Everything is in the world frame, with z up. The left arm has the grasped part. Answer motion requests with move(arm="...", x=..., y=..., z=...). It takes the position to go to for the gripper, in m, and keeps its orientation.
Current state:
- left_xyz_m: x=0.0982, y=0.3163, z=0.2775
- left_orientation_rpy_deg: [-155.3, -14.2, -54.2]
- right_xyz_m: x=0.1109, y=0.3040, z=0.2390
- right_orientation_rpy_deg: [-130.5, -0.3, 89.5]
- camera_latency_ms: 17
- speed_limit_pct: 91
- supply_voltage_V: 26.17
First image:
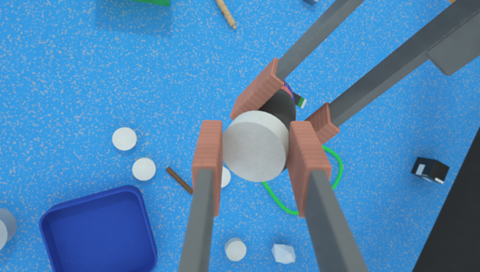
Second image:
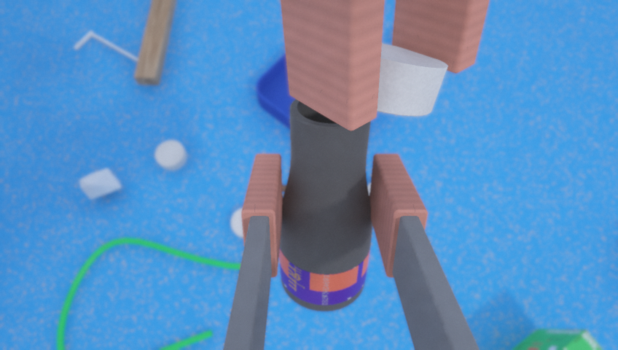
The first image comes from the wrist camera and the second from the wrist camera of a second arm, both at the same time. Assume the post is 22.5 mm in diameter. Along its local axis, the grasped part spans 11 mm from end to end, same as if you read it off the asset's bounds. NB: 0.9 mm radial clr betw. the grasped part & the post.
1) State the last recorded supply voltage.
26.17 V

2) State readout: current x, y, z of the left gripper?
x=0.0982, y=0.3163, z=0.2775

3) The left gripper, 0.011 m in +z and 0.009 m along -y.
move(arm="left", x=0.0982, y=0.3073, z=0.2885)
